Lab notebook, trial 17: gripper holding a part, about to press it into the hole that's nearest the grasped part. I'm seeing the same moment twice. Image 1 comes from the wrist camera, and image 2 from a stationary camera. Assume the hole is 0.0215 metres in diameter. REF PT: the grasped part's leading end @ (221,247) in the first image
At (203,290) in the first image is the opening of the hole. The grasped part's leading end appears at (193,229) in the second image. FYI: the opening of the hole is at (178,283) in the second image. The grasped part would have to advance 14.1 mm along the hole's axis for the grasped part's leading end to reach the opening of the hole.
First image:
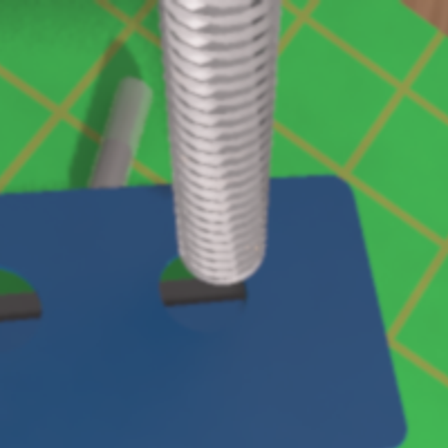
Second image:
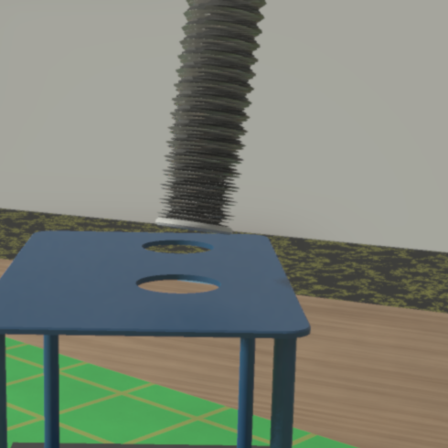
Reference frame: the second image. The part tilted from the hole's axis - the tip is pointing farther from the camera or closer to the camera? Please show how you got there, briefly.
If it were straight, the part would be seen about 80° from end-on
It's seen about 91° from end-on
Its back end leans 91 - 80 = 11° farther from the camera, so its tip points closer to the camera
Answer: closer

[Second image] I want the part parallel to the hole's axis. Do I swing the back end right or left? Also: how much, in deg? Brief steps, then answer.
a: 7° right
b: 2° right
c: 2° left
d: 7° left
Tip at (193,229)
50 mm back along its center line: (222,27)
If it were straight, that would be at (198,20)
The difference has a component of 24.9 px right
At about 4.16 px/mm, that's 24.9 / 4.16 = 6.0 mm
Its back end leans asin(6.0 / 50) = 7° that way, so its tip points left
Answer: d

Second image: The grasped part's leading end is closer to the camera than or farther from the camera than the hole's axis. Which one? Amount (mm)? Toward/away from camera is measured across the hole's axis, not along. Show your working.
The second image: tip at (193,229), hole at (178,283)
The first image: tip at (221,247), hole at (203,290)
Let g be the gap along the axis, d the offset away from the second image's camera, and s the offset to the right in the second image
s ≈ 3.6 mm
In the second image it looks 13.3 mm out along the axis: 0.98 g + 0.22 d = 13.3
In the first image it looks 0.2 mm across the axis (right is positive): -0.86 d - 0.5 s = 0.2
Solving: g = 14.1 mm, d = -2.3 mm
Answer: 2.3 mm closer
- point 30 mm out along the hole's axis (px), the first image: (229,227)
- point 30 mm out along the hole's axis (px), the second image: (180,164)
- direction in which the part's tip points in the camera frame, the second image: [-0.14, 0.99, 0.04]
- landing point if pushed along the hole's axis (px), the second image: (192,285)
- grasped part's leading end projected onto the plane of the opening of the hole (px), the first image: (210,275)
